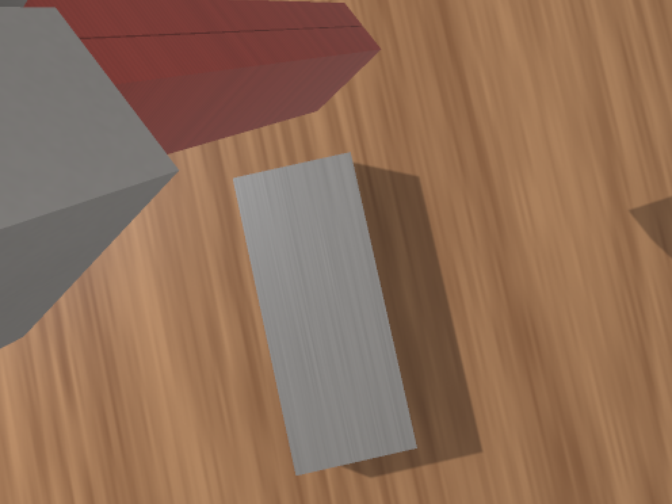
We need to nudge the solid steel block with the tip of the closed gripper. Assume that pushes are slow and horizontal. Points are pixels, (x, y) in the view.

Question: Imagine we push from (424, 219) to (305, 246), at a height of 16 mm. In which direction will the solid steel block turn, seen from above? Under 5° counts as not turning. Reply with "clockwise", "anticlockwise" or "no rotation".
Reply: anticlockwise
